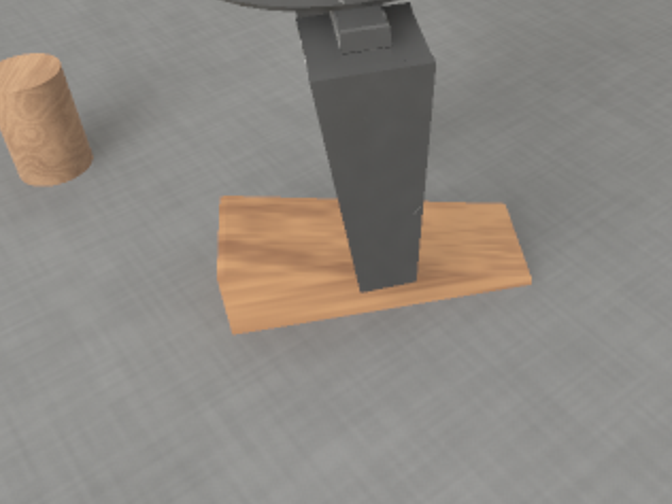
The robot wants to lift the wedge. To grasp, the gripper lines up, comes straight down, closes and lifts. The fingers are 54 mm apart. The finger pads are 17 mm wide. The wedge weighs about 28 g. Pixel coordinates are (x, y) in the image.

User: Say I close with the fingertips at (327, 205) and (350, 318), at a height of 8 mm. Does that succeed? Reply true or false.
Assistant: true
